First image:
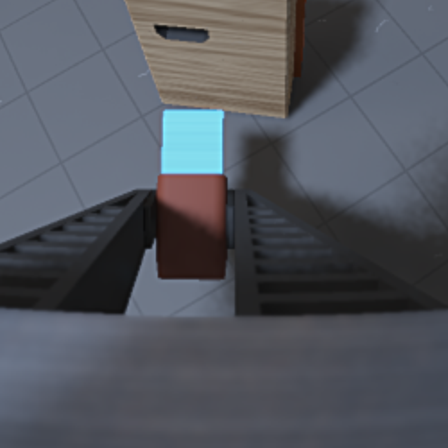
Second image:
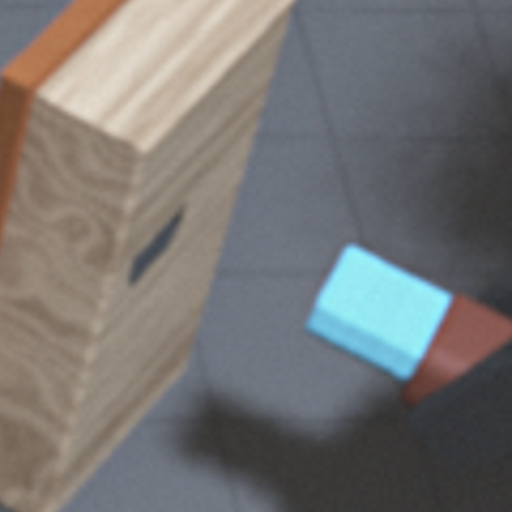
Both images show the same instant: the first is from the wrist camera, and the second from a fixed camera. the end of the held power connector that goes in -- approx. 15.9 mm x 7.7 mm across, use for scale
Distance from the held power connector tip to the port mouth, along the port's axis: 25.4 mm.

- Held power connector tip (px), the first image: [193, 114]
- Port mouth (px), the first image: [182, 34]
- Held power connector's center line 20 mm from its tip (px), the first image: [192, 185]
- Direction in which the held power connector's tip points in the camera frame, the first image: [0.00, -0.96, 0.28]
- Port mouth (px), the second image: [154, 248]
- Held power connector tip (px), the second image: [323, 292]
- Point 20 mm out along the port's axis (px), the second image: [266, 308]
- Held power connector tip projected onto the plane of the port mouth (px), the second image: [182, 217]
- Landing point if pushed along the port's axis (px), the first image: [210, 36]

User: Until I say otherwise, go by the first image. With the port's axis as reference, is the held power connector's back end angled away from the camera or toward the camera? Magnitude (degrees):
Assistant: 5° away

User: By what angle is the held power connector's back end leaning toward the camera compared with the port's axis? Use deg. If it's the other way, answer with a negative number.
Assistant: -5

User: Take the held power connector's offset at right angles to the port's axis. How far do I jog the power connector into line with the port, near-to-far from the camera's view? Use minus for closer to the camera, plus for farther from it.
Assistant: +2.3 mm

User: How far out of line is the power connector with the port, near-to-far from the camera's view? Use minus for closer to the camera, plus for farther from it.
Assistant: -2.3 mm

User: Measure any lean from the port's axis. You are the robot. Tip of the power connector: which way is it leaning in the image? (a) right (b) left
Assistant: b

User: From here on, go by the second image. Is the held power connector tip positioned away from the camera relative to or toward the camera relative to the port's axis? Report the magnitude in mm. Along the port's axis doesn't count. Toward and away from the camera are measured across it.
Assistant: 5.9 mm away

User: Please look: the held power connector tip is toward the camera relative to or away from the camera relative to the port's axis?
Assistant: Away
